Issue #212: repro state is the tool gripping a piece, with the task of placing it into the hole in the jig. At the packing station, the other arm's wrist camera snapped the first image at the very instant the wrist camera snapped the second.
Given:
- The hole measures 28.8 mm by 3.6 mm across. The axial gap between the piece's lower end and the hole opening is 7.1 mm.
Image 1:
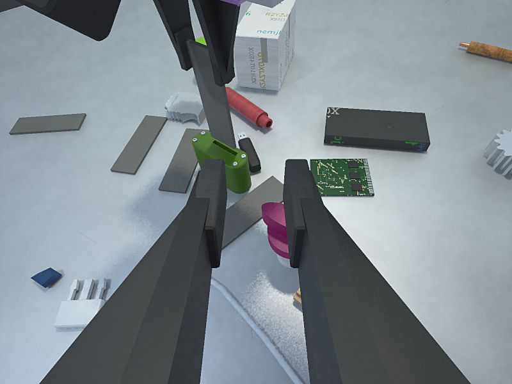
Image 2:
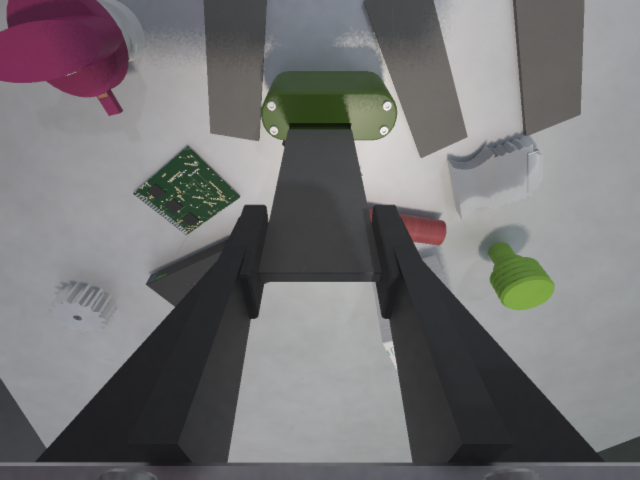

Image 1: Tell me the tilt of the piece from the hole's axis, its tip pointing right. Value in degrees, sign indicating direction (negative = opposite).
0
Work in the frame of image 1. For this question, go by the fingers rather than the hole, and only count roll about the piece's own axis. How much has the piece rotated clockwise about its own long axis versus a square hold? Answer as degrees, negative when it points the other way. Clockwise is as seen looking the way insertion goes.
0
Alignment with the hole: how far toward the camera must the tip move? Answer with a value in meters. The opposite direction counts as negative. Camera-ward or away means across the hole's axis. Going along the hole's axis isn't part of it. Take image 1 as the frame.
0.0000
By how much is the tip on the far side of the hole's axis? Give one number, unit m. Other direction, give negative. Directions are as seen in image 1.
0.0000
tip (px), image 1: (223, 141)
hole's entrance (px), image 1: (224, 147)
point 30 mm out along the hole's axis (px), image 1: (219, 122)
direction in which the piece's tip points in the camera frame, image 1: [0.08, 0.58, 0.81]
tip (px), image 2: (320, 132)
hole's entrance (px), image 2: (320, 126)
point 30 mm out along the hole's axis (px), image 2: (320, 155)
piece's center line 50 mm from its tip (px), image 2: (320, 191)
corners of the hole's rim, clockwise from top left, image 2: (288, 123), (351, 123), (350, 130), (289, 130)
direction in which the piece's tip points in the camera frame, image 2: [0.00, -0.64, 0.77]
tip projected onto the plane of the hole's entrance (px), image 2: (320, 126)
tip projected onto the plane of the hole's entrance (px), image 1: (224, 147)
